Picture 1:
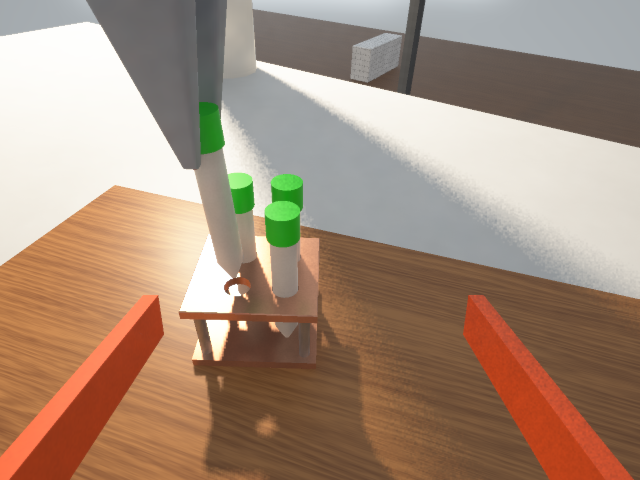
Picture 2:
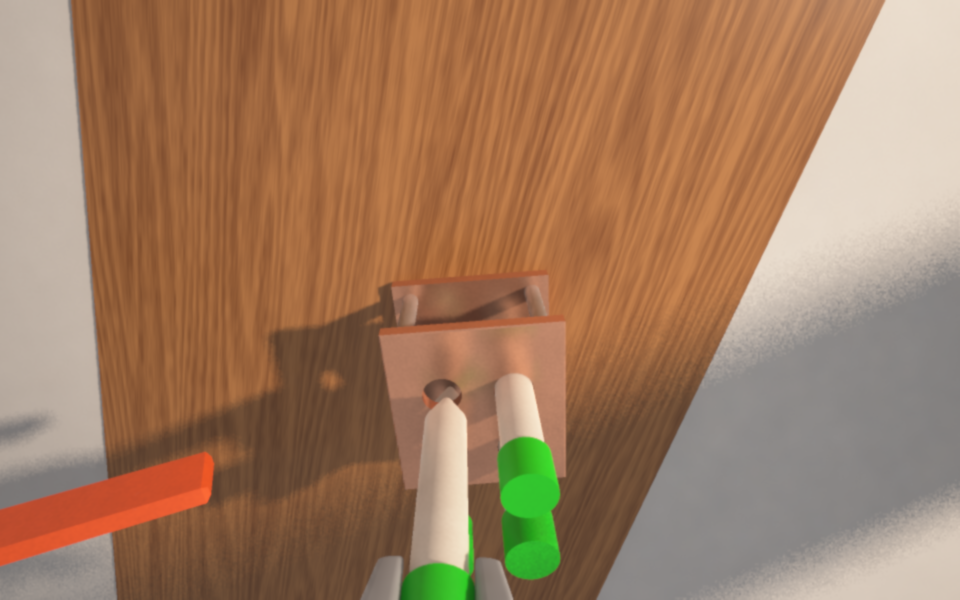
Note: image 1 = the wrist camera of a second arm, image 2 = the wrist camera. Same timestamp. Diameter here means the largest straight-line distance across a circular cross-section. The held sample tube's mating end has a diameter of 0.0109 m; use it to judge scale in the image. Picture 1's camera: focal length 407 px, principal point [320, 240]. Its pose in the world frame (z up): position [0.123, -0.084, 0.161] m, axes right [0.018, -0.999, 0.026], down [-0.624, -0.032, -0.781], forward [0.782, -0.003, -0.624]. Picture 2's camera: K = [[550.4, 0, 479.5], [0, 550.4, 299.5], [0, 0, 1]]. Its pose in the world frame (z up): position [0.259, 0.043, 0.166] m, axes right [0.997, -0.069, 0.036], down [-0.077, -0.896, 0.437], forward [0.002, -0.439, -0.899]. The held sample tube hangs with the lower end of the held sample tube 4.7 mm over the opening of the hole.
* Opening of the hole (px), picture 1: [237, 286]
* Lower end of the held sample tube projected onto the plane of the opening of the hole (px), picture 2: [446, 391]
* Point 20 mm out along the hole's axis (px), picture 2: [439, 442]
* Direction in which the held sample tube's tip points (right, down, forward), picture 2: [-0.03, -0.39, 0.92]
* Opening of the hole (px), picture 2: [442, 395]
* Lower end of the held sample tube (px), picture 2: [446, 401]
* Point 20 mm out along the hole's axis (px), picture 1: [232, 250]
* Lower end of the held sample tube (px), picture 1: [234, 275]

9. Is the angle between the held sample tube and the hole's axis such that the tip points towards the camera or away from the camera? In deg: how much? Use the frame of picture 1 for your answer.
1° towards

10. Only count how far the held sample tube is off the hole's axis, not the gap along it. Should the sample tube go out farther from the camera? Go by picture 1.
No
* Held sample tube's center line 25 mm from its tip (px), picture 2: [443, 461]
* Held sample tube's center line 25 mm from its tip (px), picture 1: [223, 228]

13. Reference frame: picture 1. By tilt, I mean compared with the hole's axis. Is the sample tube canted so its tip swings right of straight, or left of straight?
Right

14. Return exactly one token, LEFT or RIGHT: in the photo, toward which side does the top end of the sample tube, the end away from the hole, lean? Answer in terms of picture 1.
LEFT
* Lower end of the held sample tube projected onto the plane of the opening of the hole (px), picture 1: [235, 283]

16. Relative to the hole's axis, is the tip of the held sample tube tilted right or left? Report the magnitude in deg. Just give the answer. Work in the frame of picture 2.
0°
